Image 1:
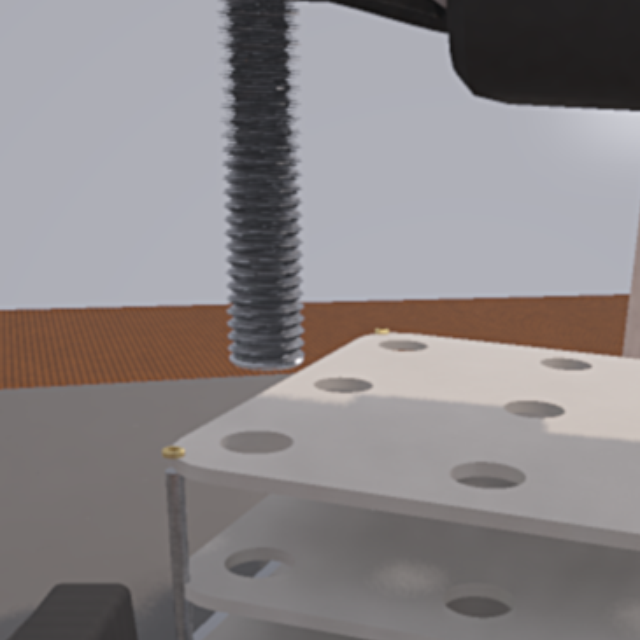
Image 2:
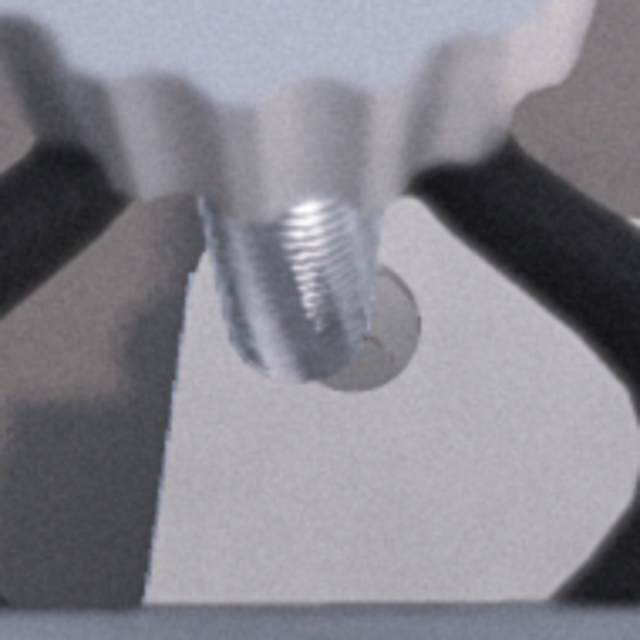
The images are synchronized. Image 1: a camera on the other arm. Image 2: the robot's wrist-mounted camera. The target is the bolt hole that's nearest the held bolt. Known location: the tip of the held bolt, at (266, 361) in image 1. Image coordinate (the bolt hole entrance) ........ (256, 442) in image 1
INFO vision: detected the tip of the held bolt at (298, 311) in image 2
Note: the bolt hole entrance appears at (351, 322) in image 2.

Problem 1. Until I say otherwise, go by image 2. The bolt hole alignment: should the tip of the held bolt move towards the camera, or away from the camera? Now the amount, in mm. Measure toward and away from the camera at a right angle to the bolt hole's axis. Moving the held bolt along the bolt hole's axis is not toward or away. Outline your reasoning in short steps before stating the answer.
Image 2: tip at (298, 311), bolt hole at (351, 322)
Image 1: tip at (266, 361), bolt hole at (256, 442)
Let g be the gap along the axis, d the offset away from image 2's camera, and s the offset to the right in image 2
s ≈ -7.5 mm
In image 2 it looks 0.5 mm out along the axis: 0.29 g + 0.96 d + 0.06 s = 0.5
In image 1 it looks 21.6 mm out along the axis: 0.95 g + 0.14 d + 0.29 s = 21.6
Solving: g = 26.0 mm, d = -6.9 mm
=> Away, 6.9 mm

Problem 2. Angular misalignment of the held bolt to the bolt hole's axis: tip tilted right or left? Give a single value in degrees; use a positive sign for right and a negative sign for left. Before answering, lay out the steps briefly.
Tip at (298, 311)
50 mm back along its center line: (290, 167)
If it were straight, that would be at (300, 165)
The difference has a component of 9.7 px left
At about 9.8 px/mm, that's 9.7 / 9.8 = 1.0 mm
Its tail end leans asin(1.0 / 50) = 1° that way, so its tip points right
=> 1

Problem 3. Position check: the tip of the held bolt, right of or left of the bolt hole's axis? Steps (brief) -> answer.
Tip at (298, 311), bolt hole at (351, 322)
Gap along the axis ≈ 26.1 mm
Pushed straight in, it lands at (298, 364)
Its miss has a component of 50.2 px left
Scale that way ≈ 6.73 px/mm
Offset = 50.2 / 6.73 = 7.5 mm
=> Left
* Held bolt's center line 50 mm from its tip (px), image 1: (262, 164)
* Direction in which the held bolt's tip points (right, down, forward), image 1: [-0.05, 0.92, 0.39]
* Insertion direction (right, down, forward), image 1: [-0.05, 0.93, 0.37]
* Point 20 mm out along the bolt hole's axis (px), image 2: (356, 280)
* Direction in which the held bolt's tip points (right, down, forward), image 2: [0.04, 0.48, 0.88]
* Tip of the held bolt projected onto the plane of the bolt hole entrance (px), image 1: (268, 453)
